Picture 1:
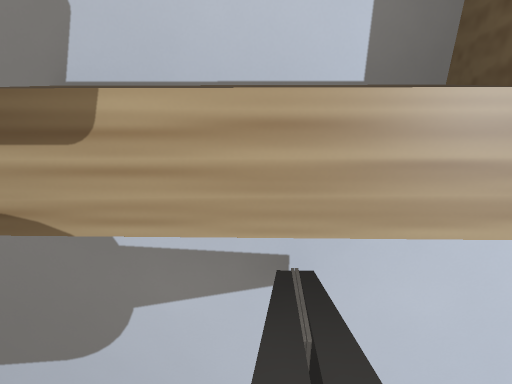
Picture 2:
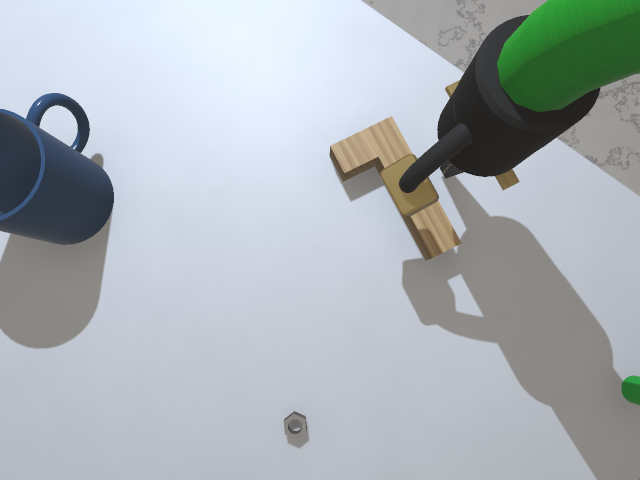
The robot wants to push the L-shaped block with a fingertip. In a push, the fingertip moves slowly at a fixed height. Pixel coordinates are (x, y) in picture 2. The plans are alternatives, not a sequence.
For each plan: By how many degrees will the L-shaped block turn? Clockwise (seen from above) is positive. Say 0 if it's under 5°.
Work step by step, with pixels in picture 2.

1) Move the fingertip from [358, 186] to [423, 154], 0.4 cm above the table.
Center of mass: [397, 182]
Looking along the push, its line passes 1.5 cm left of the center of mass.
Pushing on the left turns it clockwise.
Answer: 34

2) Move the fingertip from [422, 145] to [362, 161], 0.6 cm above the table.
Center of mass: [397, 182]
Looking along the push, its line passes 3.0 cm right of the center of mass.
Pushing on the right turns it counterclockwise.
Answer: -30

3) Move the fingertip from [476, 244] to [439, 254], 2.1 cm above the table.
Center of mass: [397, 182]
Looking along the push, its line passes 7.6 cm left of the center of mass.
Pushing on the left turns it clockwise.
Answer: 14

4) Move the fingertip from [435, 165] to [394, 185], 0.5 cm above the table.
Center of mass: [397, 182]
The line of the push goes through the center of mass.
That leaves almost no lever to turn it.
Answer: 0

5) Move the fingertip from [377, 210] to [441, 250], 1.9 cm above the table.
Center of mass: [397, 182]
Looking along the push, its line passes 3.4 cm right of the center of mass.
Pushing on the right turns it counterclockwise.
Answer: -10

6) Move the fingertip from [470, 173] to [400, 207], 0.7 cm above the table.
Center of mass: [397, 182]
Looking along the push, its line passes 2.2 cm left of the center of mass.
Pushing on the left turns it clockwise.
Answer: 23
